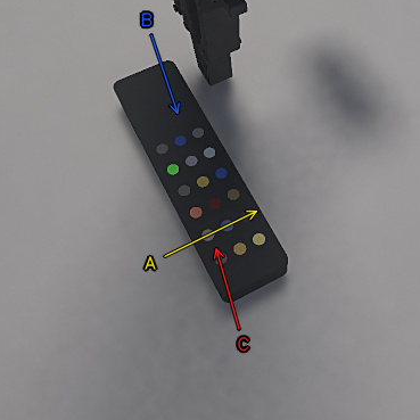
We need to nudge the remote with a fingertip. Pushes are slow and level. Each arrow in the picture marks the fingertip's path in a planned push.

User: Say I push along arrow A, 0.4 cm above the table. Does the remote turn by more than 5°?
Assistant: Yes.
